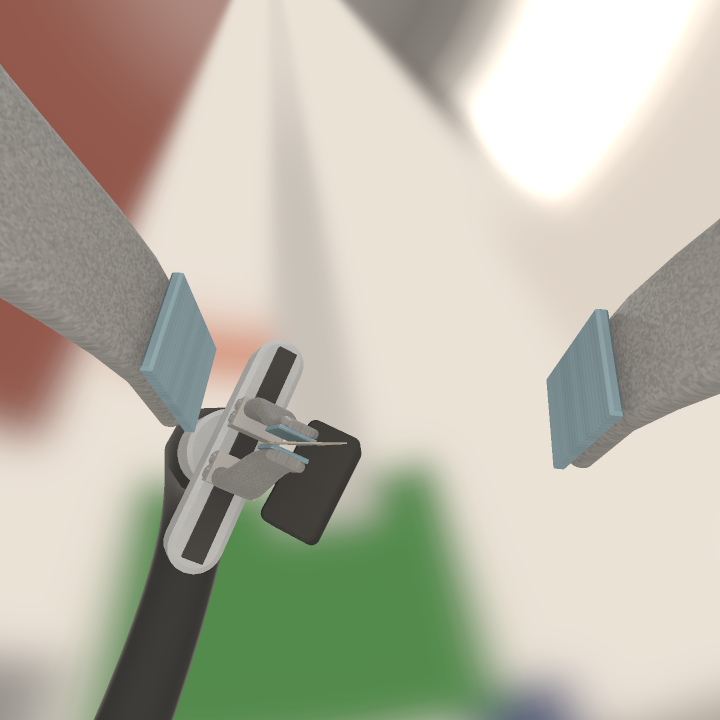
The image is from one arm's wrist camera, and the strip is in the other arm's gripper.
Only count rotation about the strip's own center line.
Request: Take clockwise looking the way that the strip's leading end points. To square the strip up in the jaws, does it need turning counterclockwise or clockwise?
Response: counterclockwise
